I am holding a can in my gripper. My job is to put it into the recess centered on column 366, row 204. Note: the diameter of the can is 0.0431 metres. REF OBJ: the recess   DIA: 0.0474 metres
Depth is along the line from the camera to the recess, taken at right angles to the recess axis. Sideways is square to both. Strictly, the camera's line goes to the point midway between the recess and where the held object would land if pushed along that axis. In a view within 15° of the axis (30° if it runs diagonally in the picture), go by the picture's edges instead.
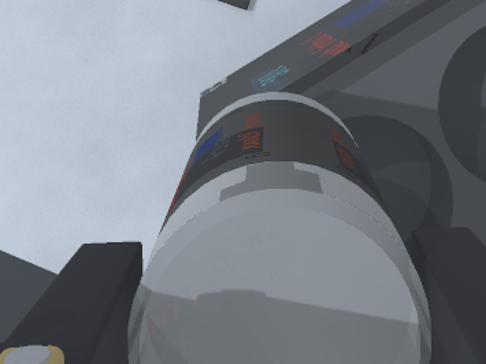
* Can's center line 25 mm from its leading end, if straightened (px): (285, 206)
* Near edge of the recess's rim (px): (325, 126)
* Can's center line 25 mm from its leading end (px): (276, 210)
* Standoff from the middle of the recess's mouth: 12 mm
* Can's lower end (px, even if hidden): (275, 177)
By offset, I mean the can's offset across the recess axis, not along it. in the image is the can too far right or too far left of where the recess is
too far left
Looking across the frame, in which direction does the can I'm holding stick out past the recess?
To the left.
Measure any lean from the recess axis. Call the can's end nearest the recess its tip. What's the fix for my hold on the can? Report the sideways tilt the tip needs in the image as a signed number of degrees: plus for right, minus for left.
-4°
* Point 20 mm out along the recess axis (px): (383, 228)
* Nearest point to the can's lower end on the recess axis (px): (376, 218)
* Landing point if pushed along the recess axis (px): (271, 165)
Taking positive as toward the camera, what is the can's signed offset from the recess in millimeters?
+21 mm
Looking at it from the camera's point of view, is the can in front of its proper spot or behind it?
front
